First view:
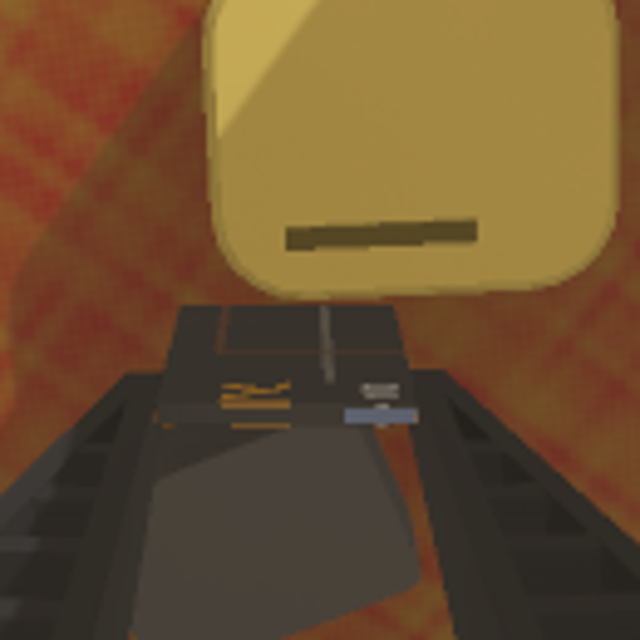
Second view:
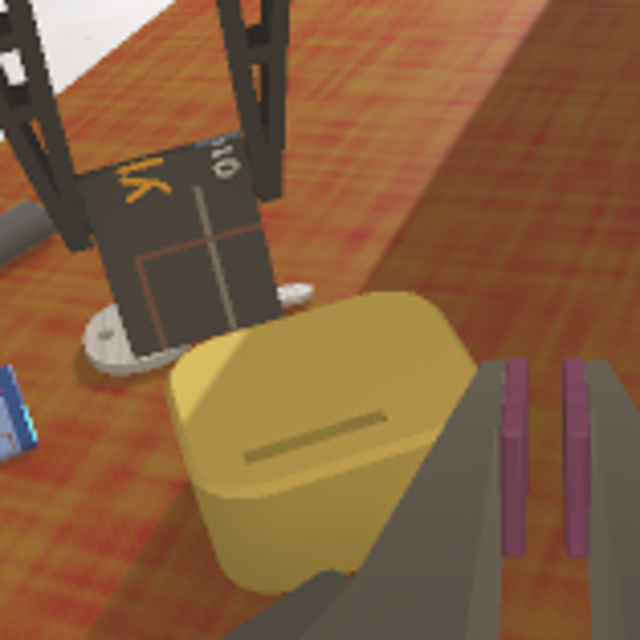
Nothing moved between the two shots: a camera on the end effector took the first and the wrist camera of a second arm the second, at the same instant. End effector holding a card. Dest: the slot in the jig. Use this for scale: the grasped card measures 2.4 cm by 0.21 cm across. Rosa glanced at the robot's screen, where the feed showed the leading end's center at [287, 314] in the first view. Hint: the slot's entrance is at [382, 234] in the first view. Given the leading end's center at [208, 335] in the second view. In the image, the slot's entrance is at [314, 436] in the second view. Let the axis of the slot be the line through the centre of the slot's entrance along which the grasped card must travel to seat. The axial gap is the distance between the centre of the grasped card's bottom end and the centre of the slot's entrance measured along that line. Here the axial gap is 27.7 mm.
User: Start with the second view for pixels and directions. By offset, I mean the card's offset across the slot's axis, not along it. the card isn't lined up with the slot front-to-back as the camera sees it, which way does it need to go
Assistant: back, away from the camera
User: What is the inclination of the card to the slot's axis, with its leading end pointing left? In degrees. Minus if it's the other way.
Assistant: -1
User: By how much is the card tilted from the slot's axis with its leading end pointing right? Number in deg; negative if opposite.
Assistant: 1
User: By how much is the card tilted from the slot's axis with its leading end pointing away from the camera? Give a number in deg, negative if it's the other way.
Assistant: 0
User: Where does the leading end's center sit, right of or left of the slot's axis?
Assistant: Left
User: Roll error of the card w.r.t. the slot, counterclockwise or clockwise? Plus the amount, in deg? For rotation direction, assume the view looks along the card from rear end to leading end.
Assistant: 3 degrees clockwise
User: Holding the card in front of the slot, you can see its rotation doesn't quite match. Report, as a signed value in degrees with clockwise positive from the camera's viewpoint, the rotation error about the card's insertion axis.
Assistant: +3 degrees
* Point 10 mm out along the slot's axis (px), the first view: [387, 253]
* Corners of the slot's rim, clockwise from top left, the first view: [285, 226], [476, 218], [477, 242], [286, 251]
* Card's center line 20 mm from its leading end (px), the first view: [286, 372]
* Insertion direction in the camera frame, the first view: [-0.01, -0.24, 0.97]
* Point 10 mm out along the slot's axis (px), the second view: [303, 391]
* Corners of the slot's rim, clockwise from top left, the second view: [241, 453], [381, 409], [387, 420], [245, 465]
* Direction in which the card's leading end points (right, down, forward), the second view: [0.07, 0.79, 0.61]
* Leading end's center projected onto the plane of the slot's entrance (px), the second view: [245, 466]
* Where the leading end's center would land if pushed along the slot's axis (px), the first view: [285, 253]
